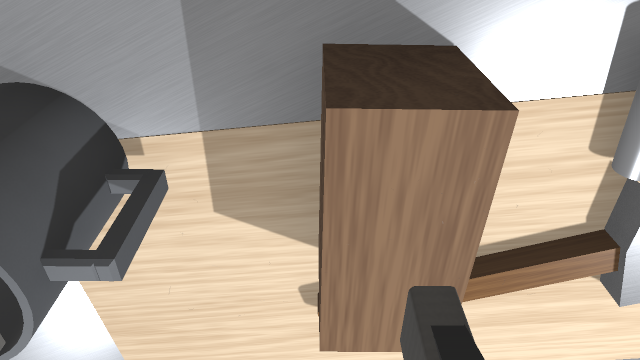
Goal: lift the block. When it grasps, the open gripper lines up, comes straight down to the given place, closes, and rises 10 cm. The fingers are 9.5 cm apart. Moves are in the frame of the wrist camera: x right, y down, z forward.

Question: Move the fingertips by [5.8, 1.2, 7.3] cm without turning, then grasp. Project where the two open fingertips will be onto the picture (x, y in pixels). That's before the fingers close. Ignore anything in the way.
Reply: [277, 288] and [512, 288]

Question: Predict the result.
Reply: The fingers miss it, and close on air.

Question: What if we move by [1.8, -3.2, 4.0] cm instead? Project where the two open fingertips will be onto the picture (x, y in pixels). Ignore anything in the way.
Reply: [142, 179] and [434, 179]

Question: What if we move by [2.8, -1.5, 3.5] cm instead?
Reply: [167, 232] and [470, 232]
